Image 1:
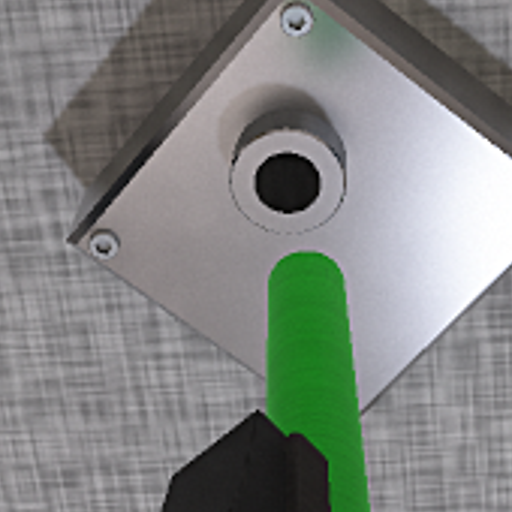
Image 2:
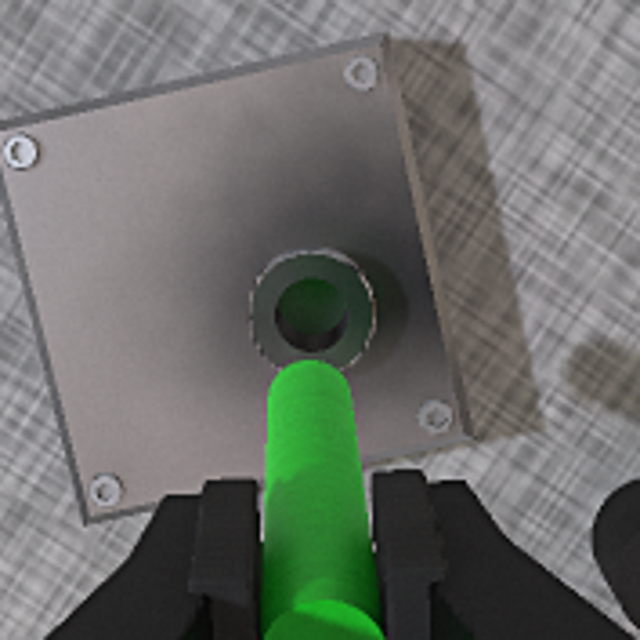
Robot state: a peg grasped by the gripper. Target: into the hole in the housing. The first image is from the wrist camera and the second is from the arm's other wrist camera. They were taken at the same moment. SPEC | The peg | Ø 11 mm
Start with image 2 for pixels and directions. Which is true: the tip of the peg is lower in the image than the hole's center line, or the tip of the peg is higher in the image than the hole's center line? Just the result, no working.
lower

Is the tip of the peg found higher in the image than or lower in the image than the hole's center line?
lower

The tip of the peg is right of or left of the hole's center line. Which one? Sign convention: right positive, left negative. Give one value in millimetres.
+0.2

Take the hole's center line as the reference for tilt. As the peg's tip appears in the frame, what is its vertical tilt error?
Tip tilted up

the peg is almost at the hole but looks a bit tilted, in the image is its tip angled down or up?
its tip is angled up.
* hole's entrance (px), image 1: [287, 183]
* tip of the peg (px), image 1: [306, 286]
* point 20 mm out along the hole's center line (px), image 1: [281, 237]
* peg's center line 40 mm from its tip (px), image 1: [314, 430]
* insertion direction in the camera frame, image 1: [0.06, -0.42, 0.90]
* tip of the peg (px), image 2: [310, 400]
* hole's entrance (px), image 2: [311, 315]
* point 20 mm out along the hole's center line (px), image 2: [310, 331]
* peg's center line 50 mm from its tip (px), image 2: [316, 525]
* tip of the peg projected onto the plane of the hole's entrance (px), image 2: [313, 355]
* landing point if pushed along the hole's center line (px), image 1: [315, 162]

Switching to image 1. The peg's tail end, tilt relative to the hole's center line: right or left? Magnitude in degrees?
right, 2.9°

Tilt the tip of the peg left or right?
Right
